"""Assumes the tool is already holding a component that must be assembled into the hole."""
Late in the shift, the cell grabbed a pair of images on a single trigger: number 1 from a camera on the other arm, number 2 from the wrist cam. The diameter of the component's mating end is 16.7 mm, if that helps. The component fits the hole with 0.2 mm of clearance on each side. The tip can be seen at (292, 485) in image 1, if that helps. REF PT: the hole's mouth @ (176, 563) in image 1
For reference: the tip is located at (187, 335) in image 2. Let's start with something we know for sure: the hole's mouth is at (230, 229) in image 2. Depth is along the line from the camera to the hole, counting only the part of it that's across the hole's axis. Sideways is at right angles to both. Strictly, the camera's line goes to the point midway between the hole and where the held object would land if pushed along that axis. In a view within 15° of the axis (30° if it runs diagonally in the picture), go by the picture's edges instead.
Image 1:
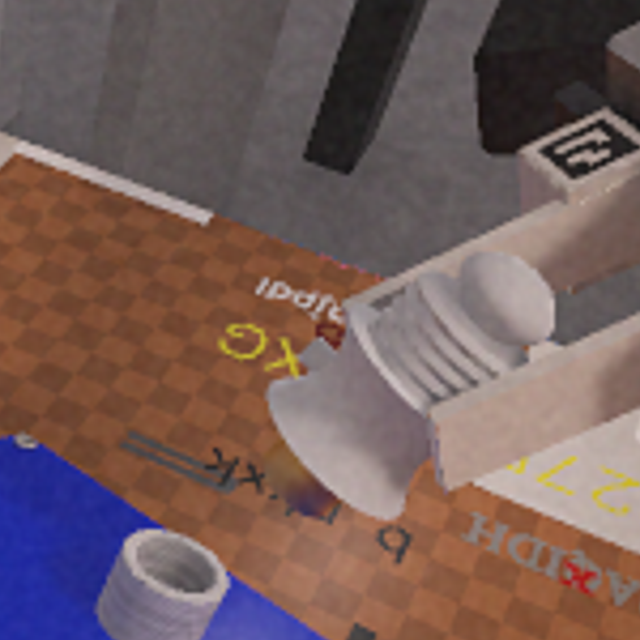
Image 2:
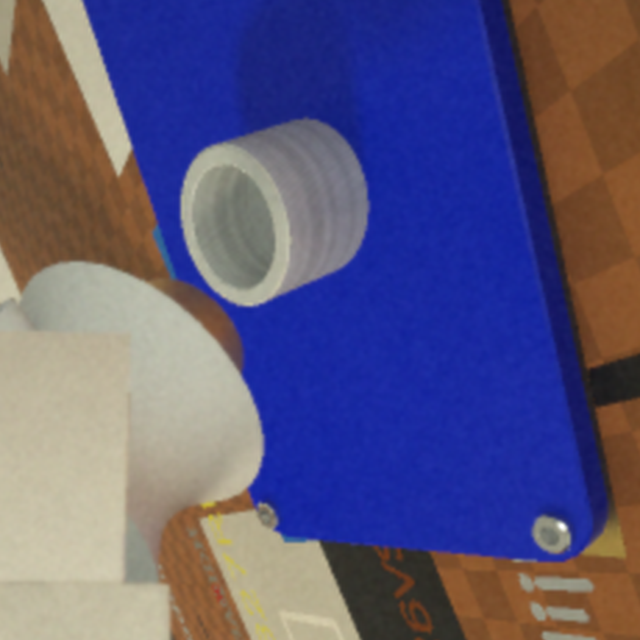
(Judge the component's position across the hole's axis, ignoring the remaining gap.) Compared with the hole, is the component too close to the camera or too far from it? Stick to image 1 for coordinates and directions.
Too far
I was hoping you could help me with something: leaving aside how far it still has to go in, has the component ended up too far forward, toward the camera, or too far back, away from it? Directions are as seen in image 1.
back
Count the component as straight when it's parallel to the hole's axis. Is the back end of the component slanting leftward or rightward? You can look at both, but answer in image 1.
It slants rightward.
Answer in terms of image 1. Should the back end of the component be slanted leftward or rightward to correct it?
It should be slanted leftward.
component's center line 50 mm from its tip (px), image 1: (510, 294)
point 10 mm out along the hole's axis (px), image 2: (176, 249)
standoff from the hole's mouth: 21.6 mm
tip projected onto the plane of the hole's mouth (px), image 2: (310, 281)
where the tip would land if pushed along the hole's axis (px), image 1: (246, 570)
